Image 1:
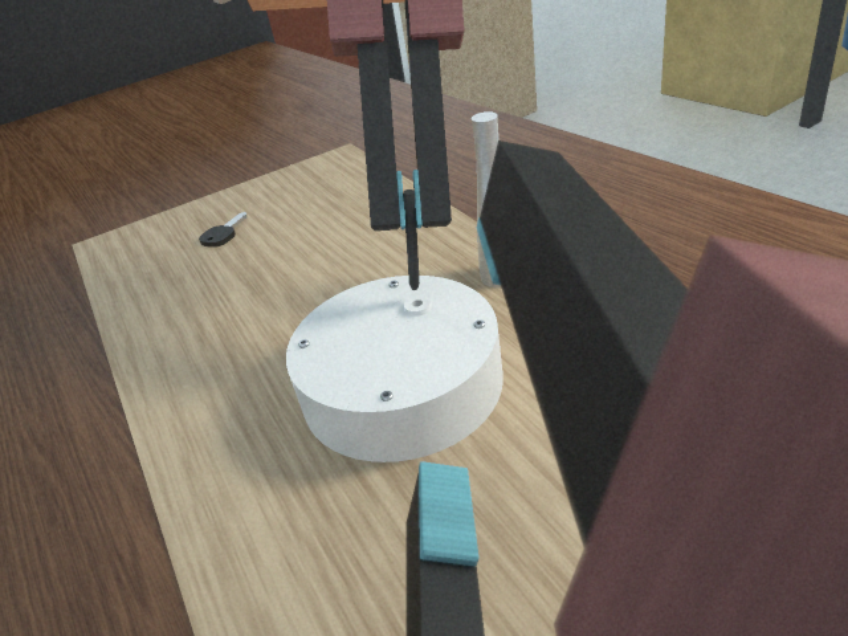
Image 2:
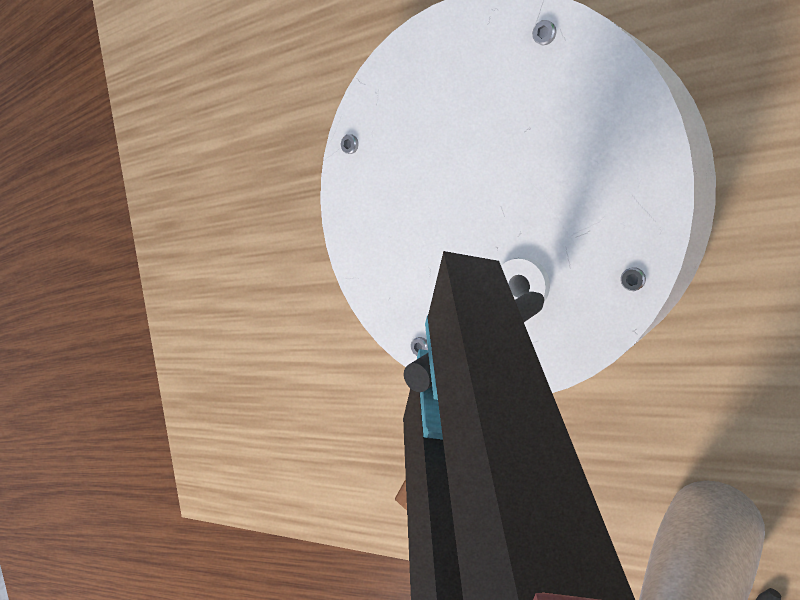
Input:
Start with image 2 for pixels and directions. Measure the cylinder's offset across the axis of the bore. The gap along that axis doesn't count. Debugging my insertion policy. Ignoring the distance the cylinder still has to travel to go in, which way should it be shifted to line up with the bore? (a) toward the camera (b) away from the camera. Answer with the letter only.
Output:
b
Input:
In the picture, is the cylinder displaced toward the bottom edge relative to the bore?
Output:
Yes
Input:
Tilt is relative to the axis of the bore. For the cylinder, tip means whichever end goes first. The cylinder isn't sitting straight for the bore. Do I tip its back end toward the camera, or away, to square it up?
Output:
Toward
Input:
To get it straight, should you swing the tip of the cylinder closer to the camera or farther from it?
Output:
farther
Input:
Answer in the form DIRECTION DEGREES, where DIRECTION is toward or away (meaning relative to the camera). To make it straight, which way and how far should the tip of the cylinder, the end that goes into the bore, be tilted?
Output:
away 4
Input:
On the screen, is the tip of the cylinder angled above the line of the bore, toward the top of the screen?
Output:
Yes
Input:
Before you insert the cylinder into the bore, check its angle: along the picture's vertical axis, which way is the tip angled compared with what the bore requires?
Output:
Up
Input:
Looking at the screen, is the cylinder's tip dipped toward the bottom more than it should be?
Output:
No
